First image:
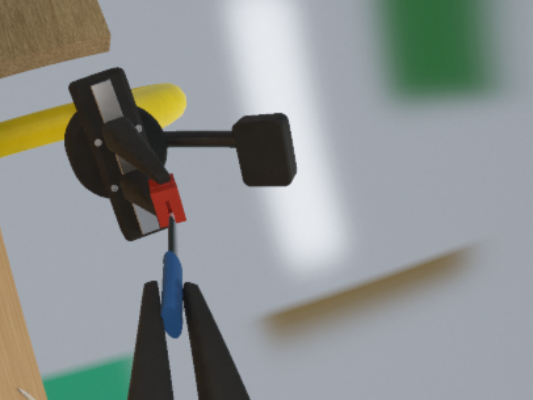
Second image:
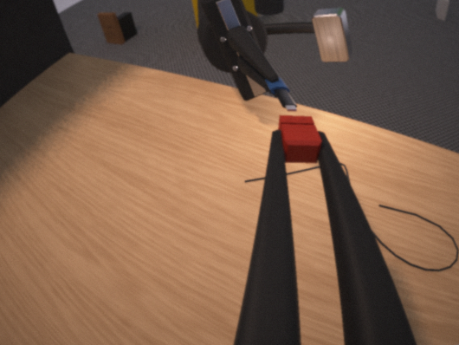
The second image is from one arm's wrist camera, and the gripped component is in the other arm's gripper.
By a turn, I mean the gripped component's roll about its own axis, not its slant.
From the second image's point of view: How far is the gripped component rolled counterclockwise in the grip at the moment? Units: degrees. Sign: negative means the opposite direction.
-22

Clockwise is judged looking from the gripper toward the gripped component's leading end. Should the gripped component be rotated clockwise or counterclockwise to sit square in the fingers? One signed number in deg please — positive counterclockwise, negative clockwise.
-22

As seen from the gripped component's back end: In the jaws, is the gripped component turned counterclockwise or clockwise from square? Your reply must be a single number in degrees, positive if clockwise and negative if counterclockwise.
-22

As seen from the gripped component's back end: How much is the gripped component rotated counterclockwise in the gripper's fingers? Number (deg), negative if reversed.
22
